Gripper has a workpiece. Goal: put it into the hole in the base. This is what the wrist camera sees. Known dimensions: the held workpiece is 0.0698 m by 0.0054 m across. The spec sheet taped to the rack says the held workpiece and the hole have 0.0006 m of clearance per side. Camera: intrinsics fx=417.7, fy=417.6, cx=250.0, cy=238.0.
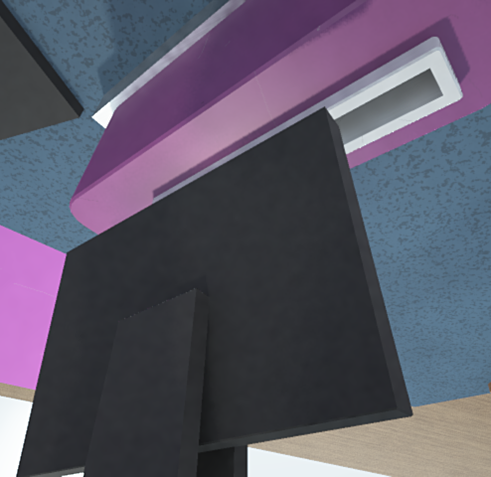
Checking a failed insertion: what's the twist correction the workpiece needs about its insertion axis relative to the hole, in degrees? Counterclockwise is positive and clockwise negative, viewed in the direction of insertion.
3.6°
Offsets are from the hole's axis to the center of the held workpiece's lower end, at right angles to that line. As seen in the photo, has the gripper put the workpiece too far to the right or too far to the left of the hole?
It has put it too far to the left.
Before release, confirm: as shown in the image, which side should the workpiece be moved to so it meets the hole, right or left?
Right
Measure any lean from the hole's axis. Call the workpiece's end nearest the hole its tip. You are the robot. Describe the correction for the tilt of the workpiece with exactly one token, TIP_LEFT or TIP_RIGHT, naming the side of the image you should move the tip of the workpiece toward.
TIP_RIGHT
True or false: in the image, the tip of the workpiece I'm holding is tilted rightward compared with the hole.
False
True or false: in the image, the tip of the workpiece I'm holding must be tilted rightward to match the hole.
True
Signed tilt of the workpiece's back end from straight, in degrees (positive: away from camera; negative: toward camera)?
+1.9°
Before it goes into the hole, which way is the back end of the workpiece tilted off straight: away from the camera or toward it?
The back end is tilted 1.9° away from the camera.
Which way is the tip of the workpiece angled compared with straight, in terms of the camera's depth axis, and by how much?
Toward the camera, 1.9°
